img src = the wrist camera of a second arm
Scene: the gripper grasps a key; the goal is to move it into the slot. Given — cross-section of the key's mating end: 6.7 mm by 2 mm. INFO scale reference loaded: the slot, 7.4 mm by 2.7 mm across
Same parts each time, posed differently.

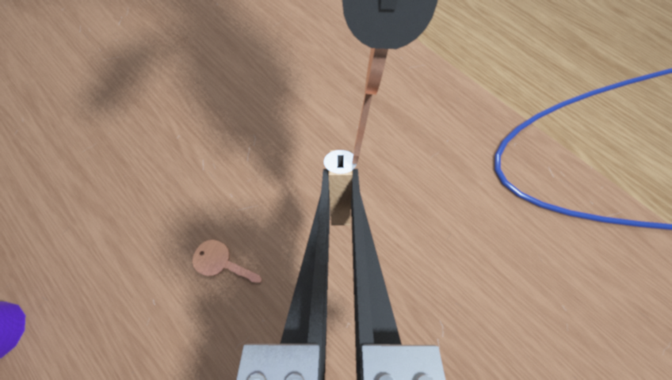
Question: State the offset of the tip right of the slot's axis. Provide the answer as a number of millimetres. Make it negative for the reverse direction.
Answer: 5.4
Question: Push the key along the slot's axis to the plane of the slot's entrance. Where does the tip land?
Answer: (354, 164)

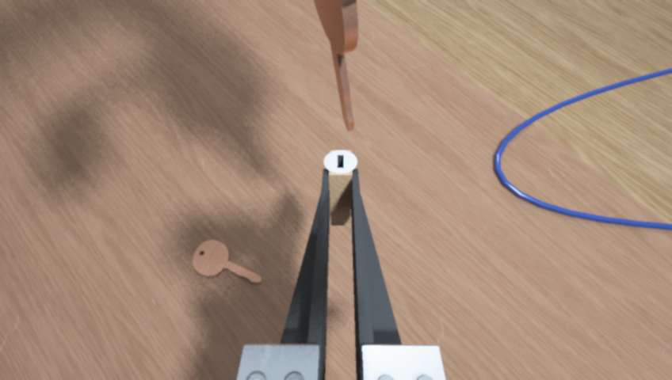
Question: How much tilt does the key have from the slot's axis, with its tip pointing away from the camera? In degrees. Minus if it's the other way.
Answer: 9
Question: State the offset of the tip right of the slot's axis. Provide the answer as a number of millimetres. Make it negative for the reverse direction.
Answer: 3.3
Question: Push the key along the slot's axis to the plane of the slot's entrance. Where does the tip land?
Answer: (348, 161)

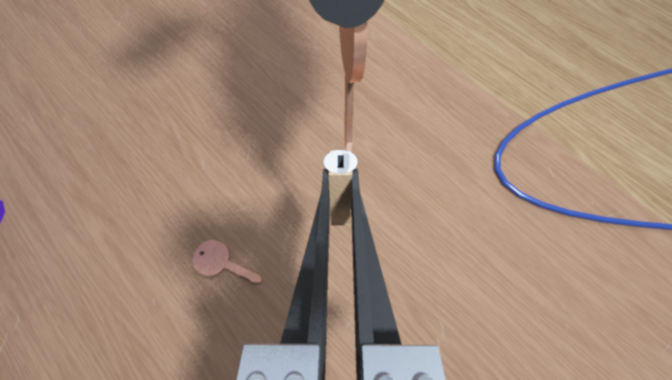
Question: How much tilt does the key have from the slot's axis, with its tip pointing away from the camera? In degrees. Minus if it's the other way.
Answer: 3
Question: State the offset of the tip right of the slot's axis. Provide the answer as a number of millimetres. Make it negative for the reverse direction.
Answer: 2.8
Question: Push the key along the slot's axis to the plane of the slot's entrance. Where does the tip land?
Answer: (347, 153)

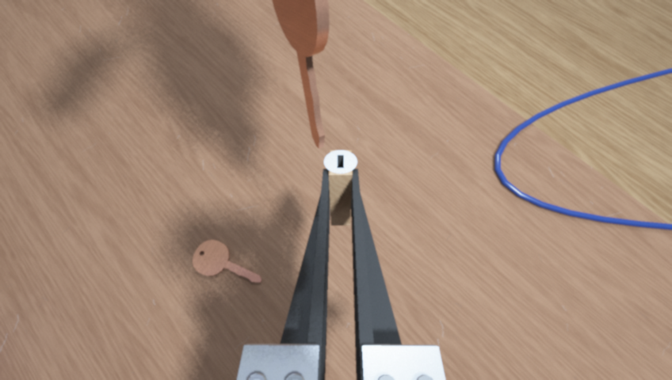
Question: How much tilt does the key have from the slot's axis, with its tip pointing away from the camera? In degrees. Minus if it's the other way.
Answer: -5
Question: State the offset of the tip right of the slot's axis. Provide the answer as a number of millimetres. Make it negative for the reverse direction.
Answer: -7.4
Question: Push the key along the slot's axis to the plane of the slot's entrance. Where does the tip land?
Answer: (321, 170)

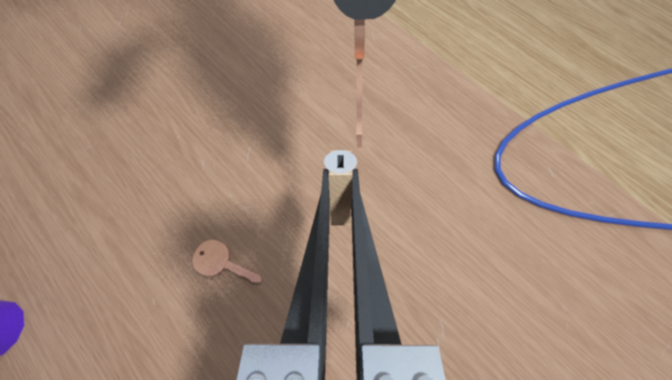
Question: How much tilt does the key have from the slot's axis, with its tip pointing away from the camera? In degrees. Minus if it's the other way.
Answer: -20
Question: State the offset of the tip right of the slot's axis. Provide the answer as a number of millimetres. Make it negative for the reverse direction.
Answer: 7.1
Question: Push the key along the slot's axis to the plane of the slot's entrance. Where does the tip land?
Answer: (358, 151)

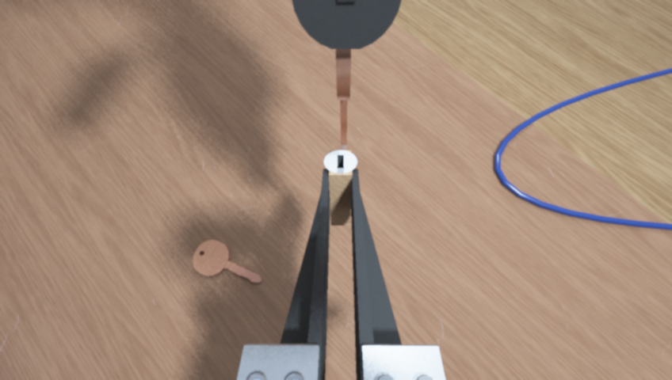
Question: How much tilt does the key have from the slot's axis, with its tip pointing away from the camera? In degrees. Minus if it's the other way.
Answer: 14
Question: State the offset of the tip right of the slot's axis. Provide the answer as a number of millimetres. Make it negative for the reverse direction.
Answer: 1.2
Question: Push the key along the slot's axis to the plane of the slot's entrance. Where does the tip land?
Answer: (343, 161)

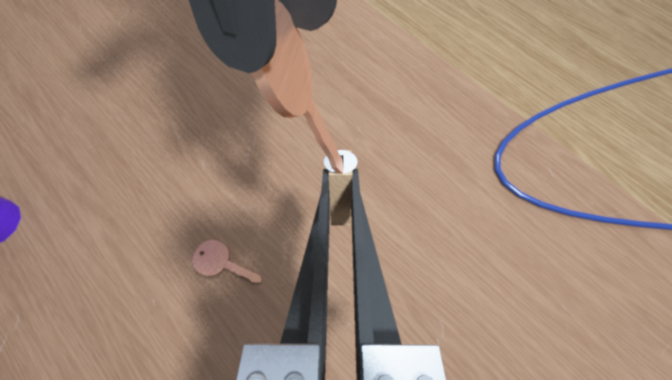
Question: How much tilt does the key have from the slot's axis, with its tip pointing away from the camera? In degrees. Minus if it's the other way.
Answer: 2
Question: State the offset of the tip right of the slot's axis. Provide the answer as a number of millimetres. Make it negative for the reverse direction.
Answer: 0.2
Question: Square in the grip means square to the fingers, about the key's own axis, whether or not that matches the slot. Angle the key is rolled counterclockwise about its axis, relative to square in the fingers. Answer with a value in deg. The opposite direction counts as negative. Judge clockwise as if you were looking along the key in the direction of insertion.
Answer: 15
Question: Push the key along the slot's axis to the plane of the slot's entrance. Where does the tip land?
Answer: (341, 172)

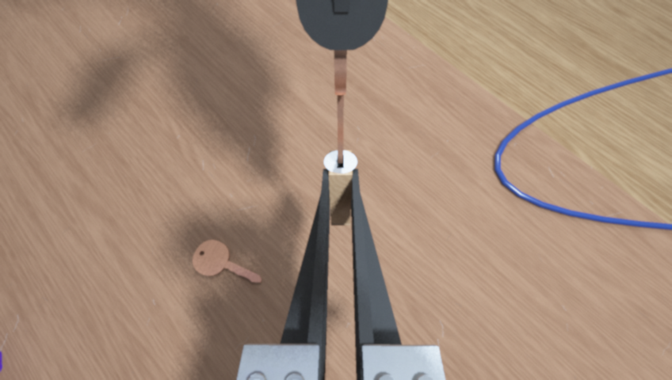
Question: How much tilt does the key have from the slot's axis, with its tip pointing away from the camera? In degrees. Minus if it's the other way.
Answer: 0
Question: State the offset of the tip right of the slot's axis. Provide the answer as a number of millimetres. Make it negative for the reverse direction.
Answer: 0.0
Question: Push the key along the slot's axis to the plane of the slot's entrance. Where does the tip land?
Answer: (340, 161)
